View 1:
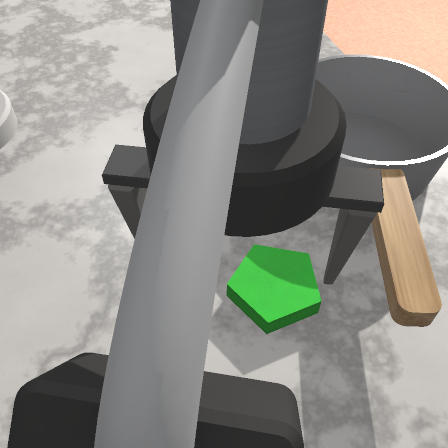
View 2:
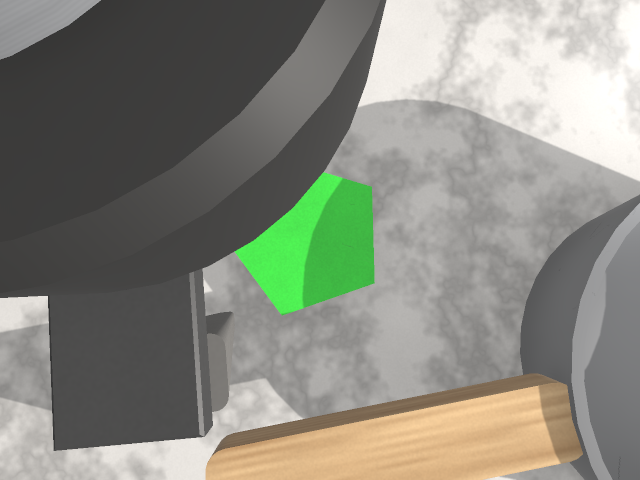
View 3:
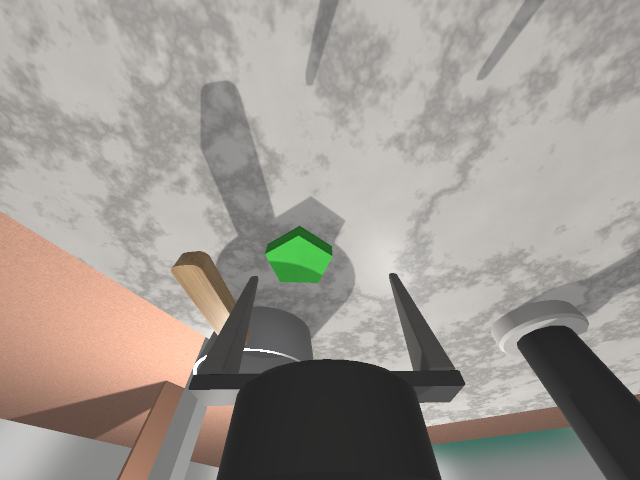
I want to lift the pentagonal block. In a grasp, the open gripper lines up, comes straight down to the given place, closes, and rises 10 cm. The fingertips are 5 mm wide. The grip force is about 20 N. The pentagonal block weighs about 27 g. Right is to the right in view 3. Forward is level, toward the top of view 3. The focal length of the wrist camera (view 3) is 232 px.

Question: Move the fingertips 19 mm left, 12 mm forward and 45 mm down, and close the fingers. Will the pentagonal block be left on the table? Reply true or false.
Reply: true
